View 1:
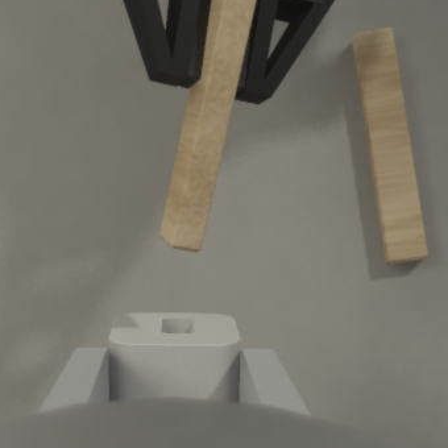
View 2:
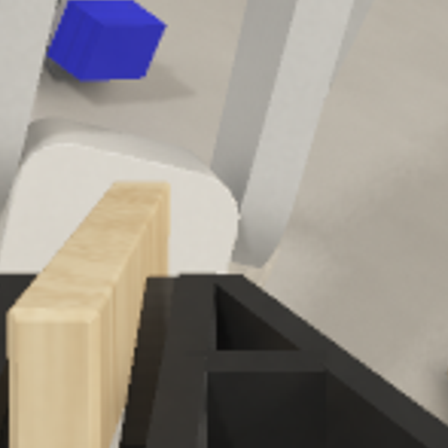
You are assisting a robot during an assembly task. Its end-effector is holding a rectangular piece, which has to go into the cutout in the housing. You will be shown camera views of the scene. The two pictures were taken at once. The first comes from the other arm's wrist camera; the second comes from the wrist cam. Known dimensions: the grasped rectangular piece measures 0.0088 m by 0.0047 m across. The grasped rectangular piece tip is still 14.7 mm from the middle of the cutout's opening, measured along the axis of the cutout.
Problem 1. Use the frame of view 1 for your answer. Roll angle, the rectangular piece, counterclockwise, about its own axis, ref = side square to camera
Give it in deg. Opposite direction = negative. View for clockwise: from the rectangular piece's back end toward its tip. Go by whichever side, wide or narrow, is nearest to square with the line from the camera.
15
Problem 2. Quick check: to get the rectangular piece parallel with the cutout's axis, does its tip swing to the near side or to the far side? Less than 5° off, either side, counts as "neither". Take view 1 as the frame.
neither
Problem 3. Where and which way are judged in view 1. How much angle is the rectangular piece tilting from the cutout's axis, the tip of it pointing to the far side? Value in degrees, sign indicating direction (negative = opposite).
0
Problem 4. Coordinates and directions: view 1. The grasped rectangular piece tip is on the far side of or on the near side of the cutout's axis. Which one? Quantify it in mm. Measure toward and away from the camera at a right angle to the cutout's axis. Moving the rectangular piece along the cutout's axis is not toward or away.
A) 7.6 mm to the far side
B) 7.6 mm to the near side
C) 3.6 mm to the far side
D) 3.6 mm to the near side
B
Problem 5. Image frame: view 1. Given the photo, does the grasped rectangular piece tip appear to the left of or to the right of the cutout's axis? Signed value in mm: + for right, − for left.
0.1
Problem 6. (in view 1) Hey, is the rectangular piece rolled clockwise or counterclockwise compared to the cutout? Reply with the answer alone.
Counterclockwise
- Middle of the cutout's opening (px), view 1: (178, 325)
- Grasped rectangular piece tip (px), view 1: (179, 245)
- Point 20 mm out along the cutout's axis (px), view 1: (179, 205)
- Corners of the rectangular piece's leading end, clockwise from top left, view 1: (161, 238), (184, 242), (197, 252), (173, 248)
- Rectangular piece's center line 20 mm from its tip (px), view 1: (207, 114)
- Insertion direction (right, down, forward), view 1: [0.00, 0.98, 0.20]
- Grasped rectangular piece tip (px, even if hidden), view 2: (141, 233)
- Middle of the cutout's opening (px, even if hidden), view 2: (104, 280)
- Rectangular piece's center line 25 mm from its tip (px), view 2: (111, 289)
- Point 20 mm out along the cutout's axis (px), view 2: (127, 338)
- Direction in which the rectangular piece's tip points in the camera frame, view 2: [0.00, -0.21, 0.98]
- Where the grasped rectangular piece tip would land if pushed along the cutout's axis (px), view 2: (123, 200)
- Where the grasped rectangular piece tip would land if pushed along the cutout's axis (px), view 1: (178, 337)
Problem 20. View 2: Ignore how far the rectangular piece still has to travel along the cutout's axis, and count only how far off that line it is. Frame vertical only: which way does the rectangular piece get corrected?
Toward the bottom
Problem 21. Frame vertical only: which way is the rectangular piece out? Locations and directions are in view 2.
Toward the top
